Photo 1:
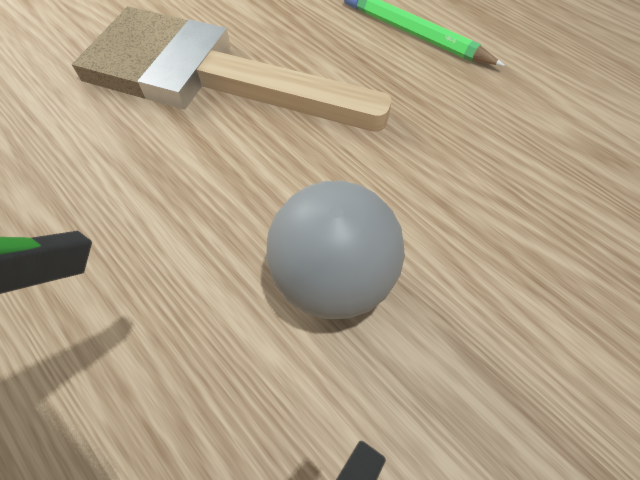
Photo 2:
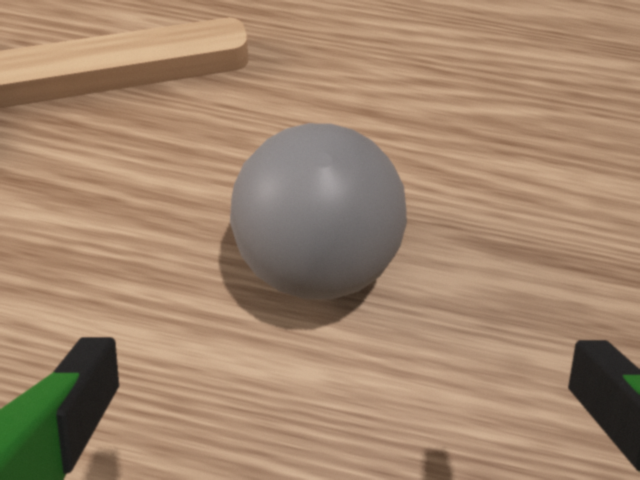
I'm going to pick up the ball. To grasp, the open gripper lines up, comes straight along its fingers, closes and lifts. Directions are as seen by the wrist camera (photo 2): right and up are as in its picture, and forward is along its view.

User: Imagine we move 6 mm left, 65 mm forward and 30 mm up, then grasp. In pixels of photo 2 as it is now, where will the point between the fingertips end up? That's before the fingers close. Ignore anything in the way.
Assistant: [316, 217]

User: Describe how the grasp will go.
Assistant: It's held firmly, and lifts cleanly.

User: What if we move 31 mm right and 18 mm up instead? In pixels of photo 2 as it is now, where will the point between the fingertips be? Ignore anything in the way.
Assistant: [517, 268]

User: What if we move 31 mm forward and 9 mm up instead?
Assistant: [341, 299]

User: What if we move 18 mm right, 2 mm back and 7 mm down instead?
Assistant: [445, 403]

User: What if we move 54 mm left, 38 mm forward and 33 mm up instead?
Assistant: [127, 198]
